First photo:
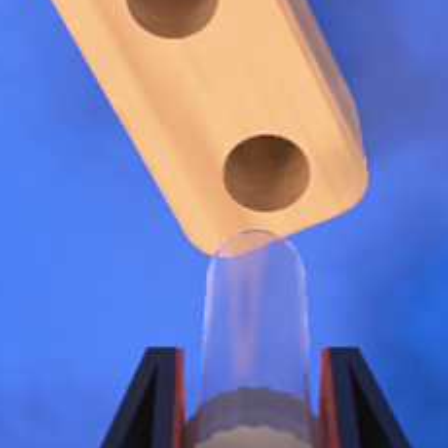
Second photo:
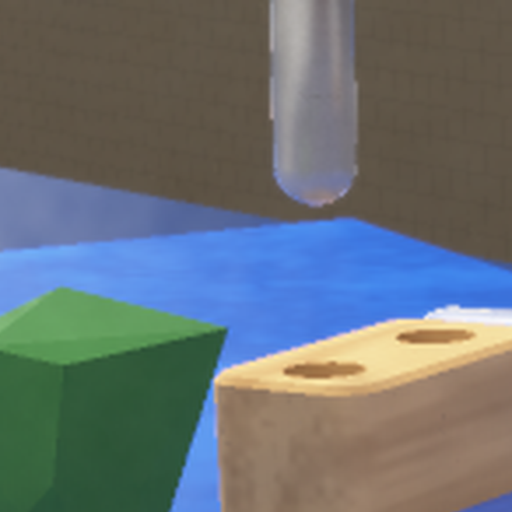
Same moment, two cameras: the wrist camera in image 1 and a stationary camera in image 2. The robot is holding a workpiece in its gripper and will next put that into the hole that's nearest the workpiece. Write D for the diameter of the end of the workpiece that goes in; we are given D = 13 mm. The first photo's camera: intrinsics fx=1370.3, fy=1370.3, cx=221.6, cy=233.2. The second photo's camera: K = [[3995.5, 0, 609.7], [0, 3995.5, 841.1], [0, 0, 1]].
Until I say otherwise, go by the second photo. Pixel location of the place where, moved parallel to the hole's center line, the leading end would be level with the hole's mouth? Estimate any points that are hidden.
[323, 367]
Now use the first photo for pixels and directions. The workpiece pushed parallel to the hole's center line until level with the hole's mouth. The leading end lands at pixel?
[254, 168]
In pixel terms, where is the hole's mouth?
[266, 173]
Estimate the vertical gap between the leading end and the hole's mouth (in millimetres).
26.1 mm
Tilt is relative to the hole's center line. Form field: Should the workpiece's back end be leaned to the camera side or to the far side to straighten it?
The back end should be leaned 2° to the far side.
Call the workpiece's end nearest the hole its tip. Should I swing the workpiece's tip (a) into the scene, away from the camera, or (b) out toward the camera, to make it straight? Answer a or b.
b
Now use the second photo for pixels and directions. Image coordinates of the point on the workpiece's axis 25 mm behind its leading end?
[312, 42]
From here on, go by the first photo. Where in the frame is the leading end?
[256, 255]
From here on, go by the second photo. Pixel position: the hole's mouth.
[324, 370]
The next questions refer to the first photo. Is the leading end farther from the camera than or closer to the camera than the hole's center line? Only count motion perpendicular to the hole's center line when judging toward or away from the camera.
Closer
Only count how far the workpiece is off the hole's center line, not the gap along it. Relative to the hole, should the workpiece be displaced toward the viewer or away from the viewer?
Away from the viewer
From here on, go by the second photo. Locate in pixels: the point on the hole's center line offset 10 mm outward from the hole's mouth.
[321, 307]
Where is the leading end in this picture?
[316, 203]
